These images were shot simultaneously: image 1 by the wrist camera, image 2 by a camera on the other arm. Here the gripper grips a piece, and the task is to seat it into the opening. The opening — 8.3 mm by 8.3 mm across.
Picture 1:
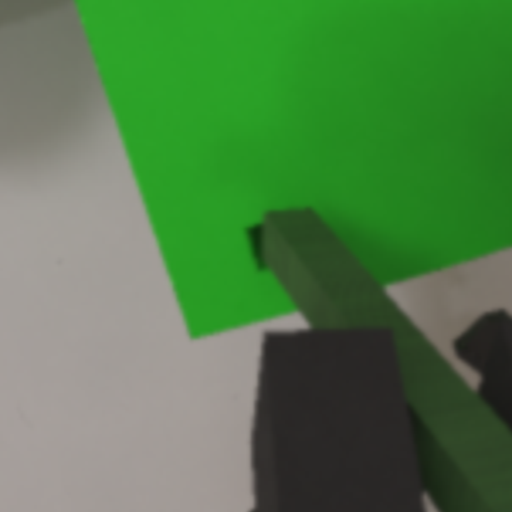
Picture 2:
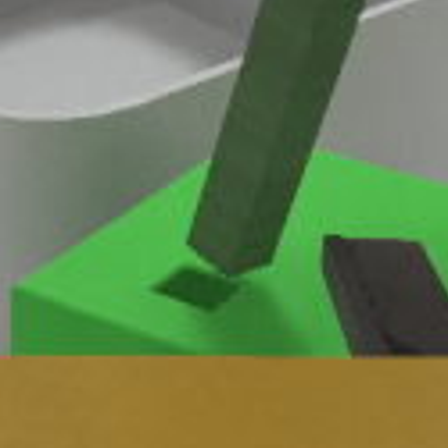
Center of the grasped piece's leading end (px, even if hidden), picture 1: [285, 231]
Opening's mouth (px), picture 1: [278, 244]
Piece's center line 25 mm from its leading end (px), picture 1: [340, 300]
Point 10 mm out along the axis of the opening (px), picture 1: [284, 275]
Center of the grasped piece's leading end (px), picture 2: [226, 257]
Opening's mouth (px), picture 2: [197, 286]
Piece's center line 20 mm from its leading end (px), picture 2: [274, 116]
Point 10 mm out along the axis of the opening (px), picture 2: [204, 213]
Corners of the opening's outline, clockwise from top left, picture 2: [151, 289], [185, 263], [243, 283], [211, 310]
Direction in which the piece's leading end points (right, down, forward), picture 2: [-0.22, 0.81, 0.54]
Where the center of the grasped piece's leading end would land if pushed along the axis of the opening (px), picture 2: [224, 279]
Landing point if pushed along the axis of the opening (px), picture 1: [283, 222]
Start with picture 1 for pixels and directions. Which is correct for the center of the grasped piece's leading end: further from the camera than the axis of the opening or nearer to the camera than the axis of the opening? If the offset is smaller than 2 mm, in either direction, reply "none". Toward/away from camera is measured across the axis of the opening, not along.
Nearer
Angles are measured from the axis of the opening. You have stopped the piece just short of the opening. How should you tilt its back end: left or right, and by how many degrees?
Left, 11°
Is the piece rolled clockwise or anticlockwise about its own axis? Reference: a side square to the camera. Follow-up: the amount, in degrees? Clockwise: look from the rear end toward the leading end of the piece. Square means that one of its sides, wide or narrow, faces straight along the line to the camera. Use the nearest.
Clockwise, 36°
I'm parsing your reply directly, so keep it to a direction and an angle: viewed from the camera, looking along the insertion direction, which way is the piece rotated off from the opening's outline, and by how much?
clockwise 17°
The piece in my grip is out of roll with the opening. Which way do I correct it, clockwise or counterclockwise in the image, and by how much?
Counterclockwise, by 17°.
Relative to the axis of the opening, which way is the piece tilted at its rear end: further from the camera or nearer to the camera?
Nearer
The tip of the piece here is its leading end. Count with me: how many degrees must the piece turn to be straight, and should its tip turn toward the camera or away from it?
2 degrees, toward the camera.
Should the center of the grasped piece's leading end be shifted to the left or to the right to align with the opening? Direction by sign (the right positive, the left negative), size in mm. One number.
-1.6
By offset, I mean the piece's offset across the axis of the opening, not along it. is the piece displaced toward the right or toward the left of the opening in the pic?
toward the right
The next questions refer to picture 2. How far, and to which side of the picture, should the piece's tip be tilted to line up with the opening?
11° to the right
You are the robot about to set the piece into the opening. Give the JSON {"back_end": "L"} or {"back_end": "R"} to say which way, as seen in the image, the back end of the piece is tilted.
{"back_end": "R"}
